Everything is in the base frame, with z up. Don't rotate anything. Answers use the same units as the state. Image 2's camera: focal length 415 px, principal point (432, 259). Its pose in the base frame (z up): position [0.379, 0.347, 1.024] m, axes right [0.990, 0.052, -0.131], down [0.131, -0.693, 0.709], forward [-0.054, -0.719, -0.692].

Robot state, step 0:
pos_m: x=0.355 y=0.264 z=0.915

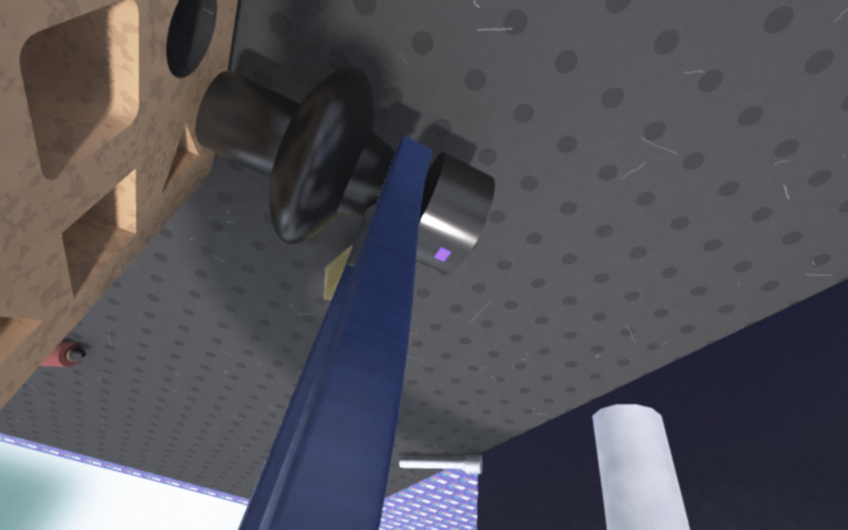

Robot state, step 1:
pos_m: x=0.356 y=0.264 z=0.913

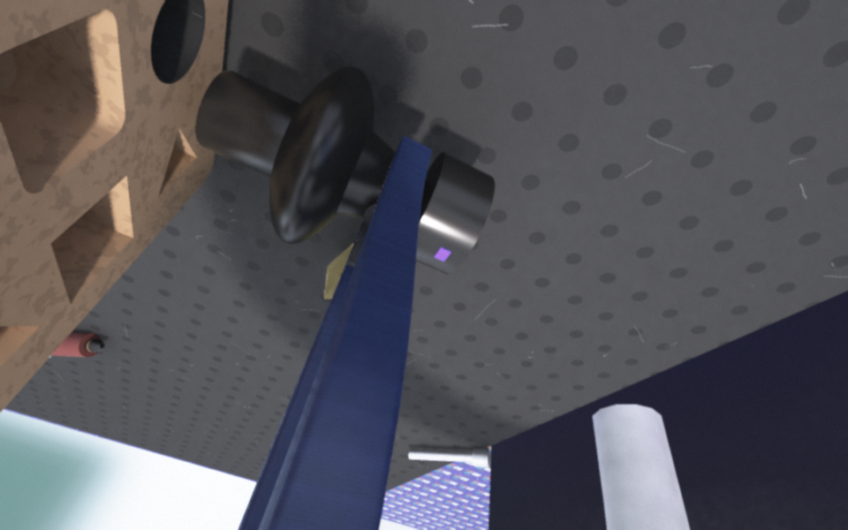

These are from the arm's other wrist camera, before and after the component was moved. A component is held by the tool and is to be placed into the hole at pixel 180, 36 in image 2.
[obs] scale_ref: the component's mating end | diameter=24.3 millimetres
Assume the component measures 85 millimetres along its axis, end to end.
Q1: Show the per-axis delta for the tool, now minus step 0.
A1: x=0.001 y=0.000 z=-0.002
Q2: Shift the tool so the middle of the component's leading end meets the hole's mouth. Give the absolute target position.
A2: x=0.354 y=0.284 z=0.914
